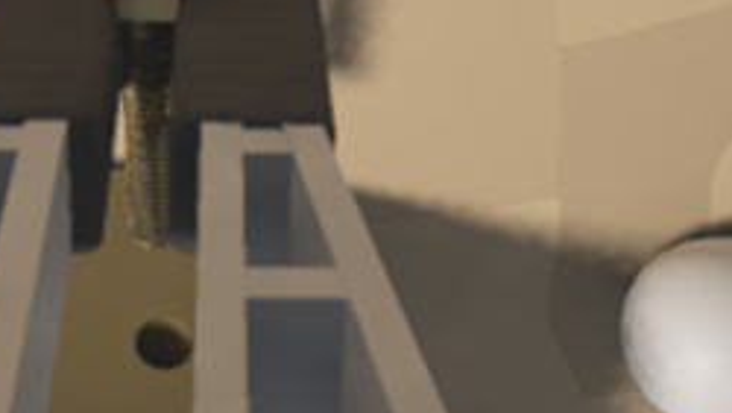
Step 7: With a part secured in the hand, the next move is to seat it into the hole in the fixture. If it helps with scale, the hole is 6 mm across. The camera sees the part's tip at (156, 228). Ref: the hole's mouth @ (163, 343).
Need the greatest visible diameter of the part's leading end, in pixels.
54

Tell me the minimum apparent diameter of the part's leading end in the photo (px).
44

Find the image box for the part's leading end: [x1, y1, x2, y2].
[129, 206, 183, 250]

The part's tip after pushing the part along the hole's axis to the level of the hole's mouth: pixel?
(134, 344)

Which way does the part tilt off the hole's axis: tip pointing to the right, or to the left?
right

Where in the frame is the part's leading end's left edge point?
(129, 224)

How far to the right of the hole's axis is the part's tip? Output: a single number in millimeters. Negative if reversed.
-2.8

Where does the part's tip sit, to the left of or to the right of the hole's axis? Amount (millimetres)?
2.8 mm left

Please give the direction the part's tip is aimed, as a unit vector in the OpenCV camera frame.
[-0.06, 0.69, 0.72]

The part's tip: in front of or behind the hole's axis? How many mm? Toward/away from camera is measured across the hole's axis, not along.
0.6 mm in front

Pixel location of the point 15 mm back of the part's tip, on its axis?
(153, 120)
